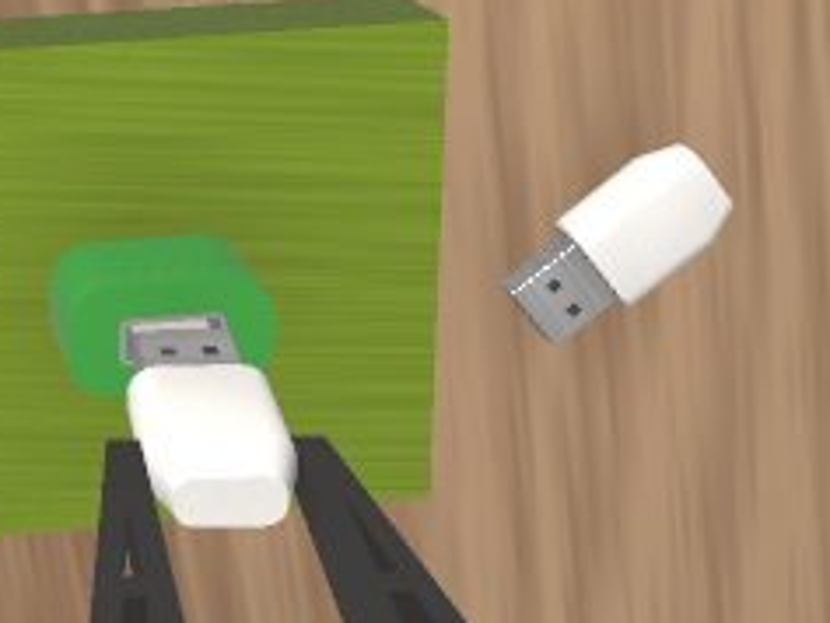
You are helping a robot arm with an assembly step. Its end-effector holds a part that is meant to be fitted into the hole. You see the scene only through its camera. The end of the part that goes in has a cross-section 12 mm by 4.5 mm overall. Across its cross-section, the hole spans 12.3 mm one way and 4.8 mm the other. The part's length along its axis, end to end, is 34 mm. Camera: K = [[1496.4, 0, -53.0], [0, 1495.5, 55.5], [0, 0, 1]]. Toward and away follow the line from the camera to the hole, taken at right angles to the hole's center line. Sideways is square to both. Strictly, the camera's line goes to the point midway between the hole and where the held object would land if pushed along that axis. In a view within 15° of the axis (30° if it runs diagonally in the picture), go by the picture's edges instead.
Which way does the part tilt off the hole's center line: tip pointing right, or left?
right

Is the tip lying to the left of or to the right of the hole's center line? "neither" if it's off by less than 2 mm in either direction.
neither

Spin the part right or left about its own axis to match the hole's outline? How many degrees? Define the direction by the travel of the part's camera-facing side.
2° left

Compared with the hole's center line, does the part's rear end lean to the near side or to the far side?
far side

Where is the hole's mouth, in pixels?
(172, 339)

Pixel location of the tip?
(181, 343)

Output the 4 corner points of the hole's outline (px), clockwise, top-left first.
(125, 325), (219, 318), (219, 352), (125, 360)

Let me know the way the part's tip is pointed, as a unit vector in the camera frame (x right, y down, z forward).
[-0.01, -0.32, 0.95]

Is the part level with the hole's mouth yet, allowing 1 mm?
yes

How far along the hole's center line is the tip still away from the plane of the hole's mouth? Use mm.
1 mm

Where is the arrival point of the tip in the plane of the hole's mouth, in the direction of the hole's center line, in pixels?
(180, 341)

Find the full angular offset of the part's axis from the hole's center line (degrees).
6
